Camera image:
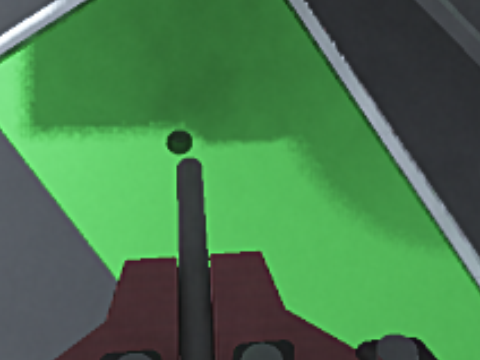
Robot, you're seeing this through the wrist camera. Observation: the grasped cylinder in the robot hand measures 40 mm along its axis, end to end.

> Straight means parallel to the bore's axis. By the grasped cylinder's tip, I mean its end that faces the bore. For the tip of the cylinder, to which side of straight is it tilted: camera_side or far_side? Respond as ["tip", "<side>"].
["tip", "camera_side"]

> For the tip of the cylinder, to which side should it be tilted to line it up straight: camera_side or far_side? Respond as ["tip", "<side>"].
["tip", "far_side"]

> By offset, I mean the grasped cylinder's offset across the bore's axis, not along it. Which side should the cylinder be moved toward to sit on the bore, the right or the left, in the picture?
left

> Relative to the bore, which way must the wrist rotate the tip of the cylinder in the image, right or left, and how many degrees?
Right, 2.0 degrees

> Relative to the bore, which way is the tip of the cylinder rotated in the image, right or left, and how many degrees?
Left, 2.0 degrees

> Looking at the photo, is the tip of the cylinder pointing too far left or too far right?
It's pointing too far left.
